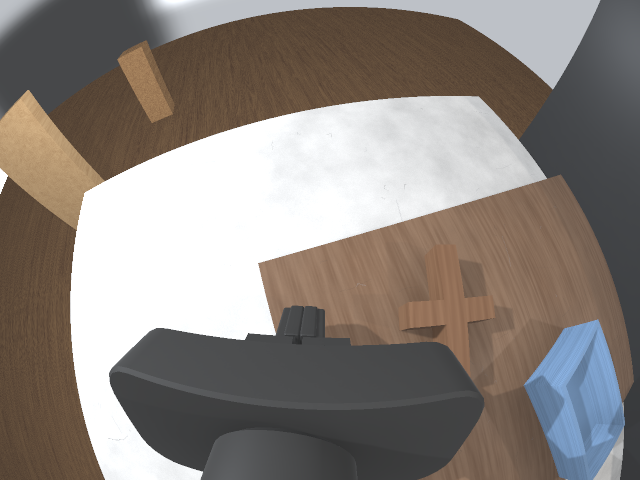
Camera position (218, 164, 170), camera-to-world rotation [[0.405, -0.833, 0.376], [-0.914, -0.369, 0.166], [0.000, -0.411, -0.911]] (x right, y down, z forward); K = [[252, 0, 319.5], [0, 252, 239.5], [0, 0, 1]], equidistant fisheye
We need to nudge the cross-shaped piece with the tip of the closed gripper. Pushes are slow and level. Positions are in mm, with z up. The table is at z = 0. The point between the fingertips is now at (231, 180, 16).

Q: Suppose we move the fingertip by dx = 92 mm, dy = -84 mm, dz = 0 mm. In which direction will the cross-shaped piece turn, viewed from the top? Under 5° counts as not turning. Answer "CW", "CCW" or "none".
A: CW

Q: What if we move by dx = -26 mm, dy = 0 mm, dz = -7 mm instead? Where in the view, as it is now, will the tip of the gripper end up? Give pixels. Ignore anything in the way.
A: (288, 355)

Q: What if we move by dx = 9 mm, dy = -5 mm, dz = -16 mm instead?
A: (317, 311)

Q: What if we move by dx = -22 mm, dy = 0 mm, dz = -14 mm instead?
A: (291, 349)

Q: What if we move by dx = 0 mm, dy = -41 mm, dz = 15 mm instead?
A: (371, 342)

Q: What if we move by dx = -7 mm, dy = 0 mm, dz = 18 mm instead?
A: (296, 325)
